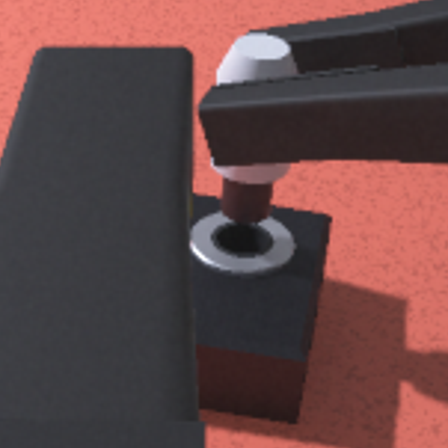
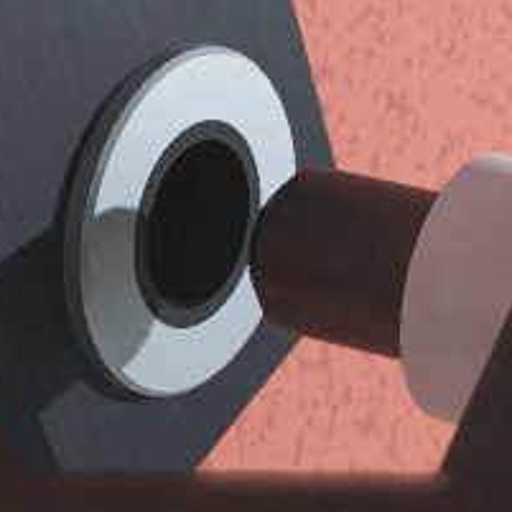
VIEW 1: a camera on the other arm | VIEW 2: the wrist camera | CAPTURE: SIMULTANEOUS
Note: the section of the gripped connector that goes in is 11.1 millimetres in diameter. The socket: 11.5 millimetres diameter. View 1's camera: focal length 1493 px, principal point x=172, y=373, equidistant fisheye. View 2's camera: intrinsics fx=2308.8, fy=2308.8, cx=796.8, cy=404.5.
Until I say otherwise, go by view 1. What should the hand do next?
It's lined up and straight, so slide it straight in.
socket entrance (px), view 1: x=242, y=239
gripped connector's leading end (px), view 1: x=244, y=215
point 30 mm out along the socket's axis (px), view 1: x=254, y=123
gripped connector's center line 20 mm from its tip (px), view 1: x=252, y=137
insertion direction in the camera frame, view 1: [-0.06, 0.76, 0.65]
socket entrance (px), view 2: x=199, y=224
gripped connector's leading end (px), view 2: x=282, y=244
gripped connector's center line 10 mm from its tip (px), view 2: x=416, y=275
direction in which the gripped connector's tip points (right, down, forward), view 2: [-0.92, -0.22, 0.31]
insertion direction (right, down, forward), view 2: [-0.92, -0.22, 0.31]
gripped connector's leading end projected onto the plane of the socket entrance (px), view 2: x=199, y=224
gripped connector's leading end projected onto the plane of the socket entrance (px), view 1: x=242, y=239
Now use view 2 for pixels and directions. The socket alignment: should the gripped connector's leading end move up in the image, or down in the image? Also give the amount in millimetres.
0.0 mm
